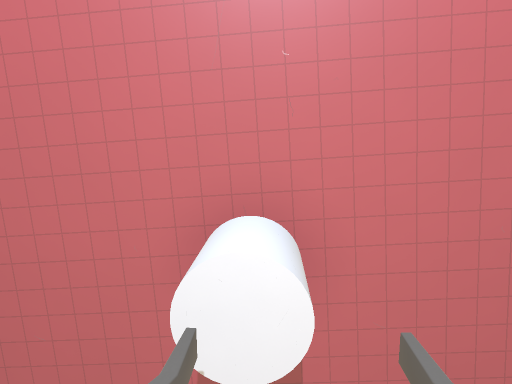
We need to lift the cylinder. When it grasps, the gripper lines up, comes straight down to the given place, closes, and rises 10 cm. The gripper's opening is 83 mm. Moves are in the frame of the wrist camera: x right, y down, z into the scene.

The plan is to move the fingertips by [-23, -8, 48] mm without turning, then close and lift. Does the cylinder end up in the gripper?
Yes.

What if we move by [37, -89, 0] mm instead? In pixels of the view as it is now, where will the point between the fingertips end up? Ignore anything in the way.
[387, 128]

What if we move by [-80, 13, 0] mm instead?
[103, 376]

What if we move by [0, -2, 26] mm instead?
[290, 318]

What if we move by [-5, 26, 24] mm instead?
[281, 376]

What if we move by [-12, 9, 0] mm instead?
[268, 367]

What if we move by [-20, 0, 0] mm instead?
[247, 345]

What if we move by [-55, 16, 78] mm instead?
[196, 316]
